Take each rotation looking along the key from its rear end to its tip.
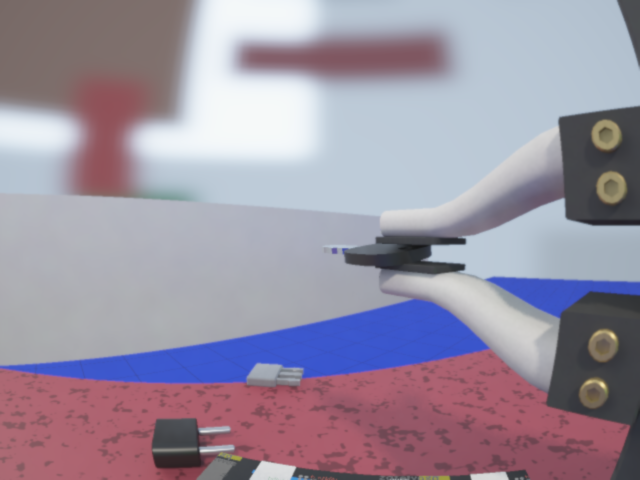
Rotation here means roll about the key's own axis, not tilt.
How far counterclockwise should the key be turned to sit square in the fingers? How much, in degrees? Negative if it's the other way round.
-8
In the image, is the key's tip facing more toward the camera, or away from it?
Away
